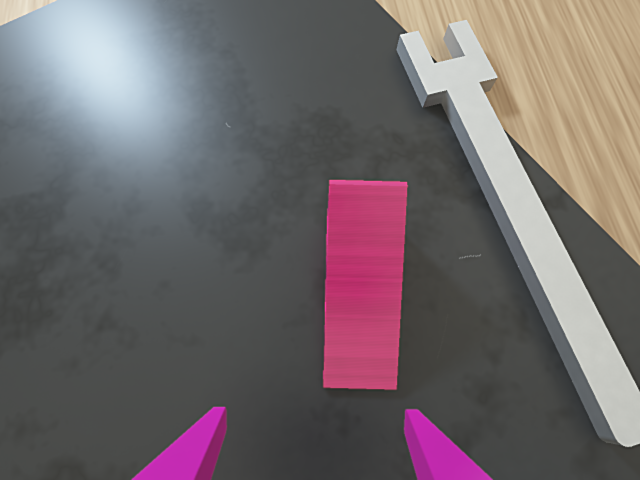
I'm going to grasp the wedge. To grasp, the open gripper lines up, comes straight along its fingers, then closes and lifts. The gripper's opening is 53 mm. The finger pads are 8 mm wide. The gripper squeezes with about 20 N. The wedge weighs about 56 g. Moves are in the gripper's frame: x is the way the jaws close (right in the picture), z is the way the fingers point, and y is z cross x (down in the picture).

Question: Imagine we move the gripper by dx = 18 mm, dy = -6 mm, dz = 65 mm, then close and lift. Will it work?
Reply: Yes.

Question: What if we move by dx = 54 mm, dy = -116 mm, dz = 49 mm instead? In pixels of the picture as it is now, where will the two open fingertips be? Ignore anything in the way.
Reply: [395, 49] and [540, 52]

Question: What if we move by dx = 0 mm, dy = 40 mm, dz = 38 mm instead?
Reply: [250, 447] and [380, 448]

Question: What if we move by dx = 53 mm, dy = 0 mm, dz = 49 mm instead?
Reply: [379, 346] and [506, 348]
